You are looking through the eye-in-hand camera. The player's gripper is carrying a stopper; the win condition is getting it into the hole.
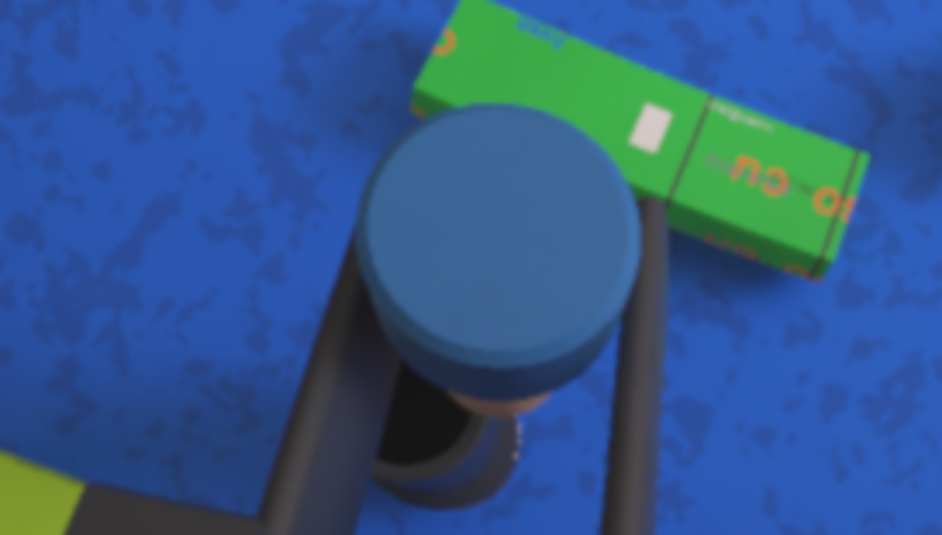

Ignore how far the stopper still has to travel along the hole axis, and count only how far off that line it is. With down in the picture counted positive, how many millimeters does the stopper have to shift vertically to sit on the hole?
5.3 mm
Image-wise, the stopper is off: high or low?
High
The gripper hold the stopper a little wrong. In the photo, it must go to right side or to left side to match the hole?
Left side
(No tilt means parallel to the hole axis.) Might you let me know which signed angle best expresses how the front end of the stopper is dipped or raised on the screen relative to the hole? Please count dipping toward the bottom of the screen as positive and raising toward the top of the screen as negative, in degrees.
+5°
